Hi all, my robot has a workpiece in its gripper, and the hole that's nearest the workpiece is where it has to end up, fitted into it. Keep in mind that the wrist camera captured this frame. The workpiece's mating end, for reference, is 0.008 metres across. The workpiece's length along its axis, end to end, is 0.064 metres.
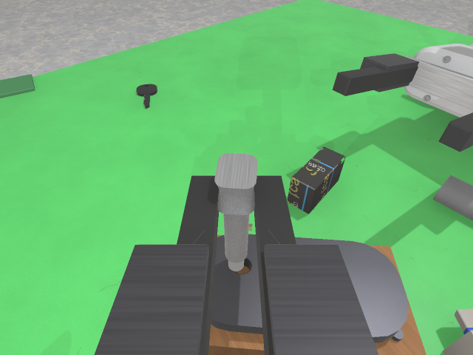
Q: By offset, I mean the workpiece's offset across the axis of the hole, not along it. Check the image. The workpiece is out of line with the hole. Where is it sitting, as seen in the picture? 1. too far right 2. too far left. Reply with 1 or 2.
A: 2

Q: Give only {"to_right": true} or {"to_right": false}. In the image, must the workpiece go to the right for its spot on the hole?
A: {"to_right": true}
